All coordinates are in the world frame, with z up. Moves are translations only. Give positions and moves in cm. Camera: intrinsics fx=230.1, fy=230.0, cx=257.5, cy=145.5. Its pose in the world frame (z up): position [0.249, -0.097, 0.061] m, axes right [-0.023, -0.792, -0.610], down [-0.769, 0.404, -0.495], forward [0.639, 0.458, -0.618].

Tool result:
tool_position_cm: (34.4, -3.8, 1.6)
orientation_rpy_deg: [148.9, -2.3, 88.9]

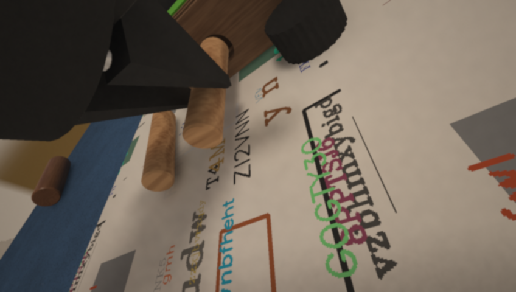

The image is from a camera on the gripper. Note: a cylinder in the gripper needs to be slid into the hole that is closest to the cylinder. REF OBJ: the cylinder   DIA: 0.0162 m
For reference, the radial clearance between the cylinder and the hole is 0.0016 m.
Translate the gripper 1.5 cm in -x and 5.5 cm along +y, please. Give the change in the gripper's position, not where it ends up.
(-1.5, 5.5, 0.0)
